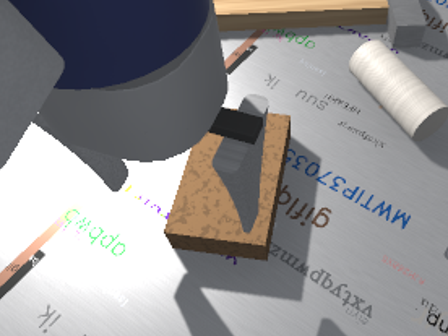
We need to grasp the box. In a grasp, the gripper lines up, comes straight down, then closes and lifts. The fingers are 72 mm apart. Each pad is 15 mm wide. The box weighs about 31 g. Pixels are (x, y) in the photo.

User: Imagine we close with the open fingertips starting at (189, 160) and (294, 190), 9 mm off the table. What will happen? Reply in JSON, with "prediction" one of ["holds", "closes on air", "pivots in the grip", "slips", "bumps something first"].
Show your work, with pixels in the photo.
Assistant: Way in: clear.
The fingers overlap it by 14 mm from their tips.
Width at the pads: 59 mm
Once gripped, the pads press on it about 10° from head-on.
Weight: about 31 g
Center of mass: (234, 178), 6 mm horizontally from the middle of where it's gripped
The pads can hold that.
Answer: {"prediction": "holds"}
